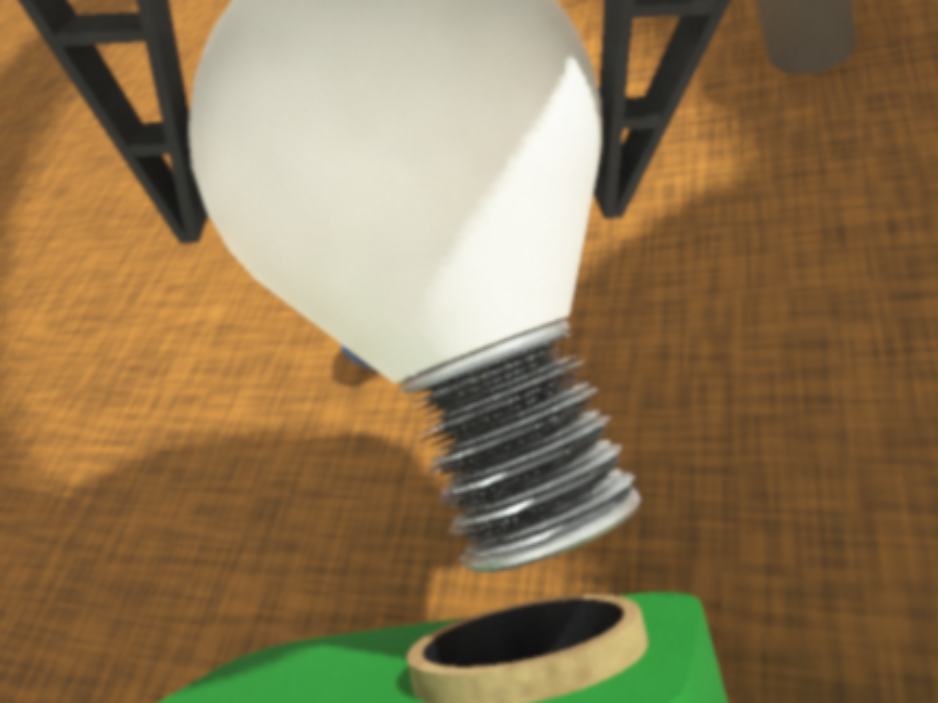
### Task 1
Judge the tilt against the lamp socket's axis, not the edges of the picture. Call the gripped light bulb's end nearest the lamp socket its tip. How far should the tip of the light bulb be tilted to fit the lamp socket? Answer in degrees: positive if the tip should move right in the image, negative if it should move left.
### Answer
-8.8°

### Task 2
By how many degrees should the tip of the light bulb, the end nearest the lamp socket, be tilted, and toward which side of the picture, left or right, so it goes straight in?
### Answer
8.8° to the left

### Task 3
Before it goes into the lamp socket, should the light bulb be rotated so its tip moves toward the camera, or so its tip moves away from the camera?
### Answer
It should be rotated so its tip moves toward the camera.

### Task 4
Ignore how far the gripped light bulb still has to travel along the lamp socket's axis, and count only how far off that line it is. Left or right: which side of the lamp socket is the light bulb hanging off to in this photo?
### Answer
right
